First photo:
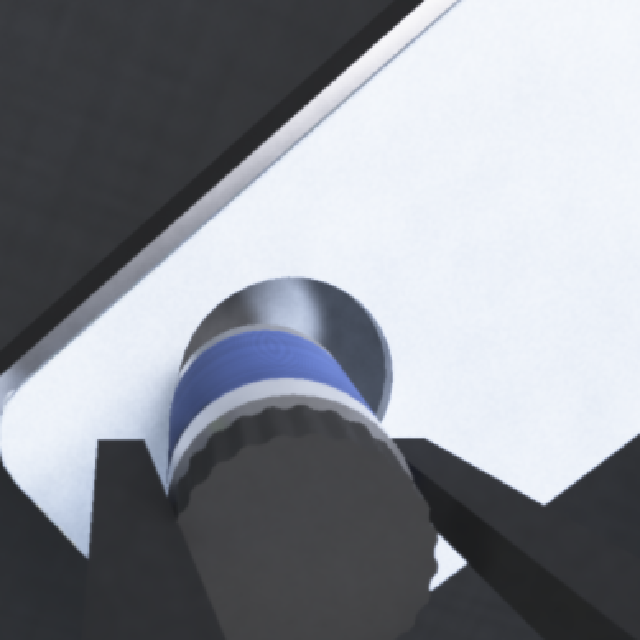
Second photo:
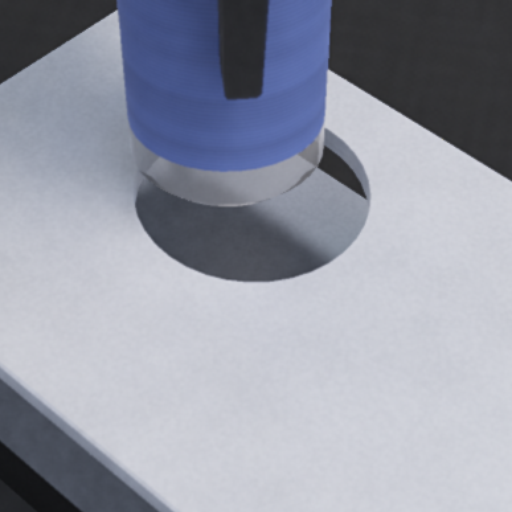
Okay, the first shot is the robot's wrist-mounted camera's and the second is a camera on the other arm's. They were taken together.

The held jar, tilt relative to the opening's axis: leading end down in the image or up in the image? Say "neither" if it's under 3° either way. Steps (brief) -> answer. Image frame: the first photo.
Leading end at (258, 408)
50 mm back along its center line: (288, 512)
If it were straight, that would be at (348, 512)
The difference has a component of 1.7 px down in the image
At about 8.17 px/mm, that's 1.7 / 8.17 = 0.2 mm
Its back end leans asin(0.2 / 50) = 0° that way
Answer: neither

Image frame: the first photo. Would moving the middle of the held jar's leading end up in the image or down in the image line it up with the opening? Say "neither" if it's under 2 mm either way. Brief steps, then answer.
Leading end at (258, 408), opening at (285, 384)
Gap along the axis ≈ 3.1 mm
Pushed straight in, it lands at (254, 404)
Its miss has a component of 19.5 px down in the image
Scale that way ≈ 5.94 px/mm
Offset = 19.5 / 5.94 = 3.3 mm
Answer: Up

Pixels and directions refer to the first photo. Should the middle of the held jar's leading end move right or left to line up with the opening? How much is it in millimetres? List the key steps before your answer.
Leading end at (258, 408), opening at (285, 384)
Gap along the axis ≈ 3.1 mm
Pushed straight in, it lands at (254, 404)
Its miss has a component of 29.2 px left
Scale that way ≈ 6.09 px/mm
Offset = 29.2 / 6.09 = 4.8 mm
Answer: Right, 4.8 mm

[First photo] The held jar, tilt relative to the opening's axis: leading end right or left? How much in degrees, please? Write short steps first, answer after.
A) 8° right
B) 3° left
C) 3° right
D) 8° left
Leading end at (258, 408)
50 mm back along its center line: (288, 512)
If it were straight, that would be at (348, 512)
The difference has a component of 58.1 px left
At about 8.63 px/mm, that's 58.1 / 8.63 = 6.7 mm
Its back end leans asin(6.7 / 50) = 8° that way, so its leading end points right
Answer: A
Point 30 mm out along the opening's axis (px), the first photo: (336, 432)
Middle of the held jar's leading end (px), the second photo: (227, 153)
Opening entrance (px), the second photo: (252, 190)
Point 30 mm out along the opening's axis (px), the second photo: (257, 30)
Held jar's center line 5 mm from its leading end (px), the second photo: (227, 126)
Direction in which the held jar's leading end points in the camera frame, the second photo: [-0.03, 0.70, 0.71]
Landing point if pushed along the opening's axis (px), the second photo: (227, 168)

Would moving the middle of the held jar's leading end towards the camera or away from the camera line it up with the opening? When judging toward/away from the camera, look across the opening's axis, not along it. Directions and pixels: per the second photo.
Towards

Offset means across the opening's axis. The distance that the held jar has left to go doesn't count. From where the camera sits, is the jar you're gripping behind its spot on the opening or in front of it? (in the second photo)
Behind

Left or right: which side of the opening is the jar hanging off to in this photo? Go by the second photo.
left

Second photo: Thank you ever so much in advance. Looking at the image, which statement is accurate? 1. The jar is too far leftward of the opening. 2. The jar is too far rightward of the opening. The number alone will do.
1
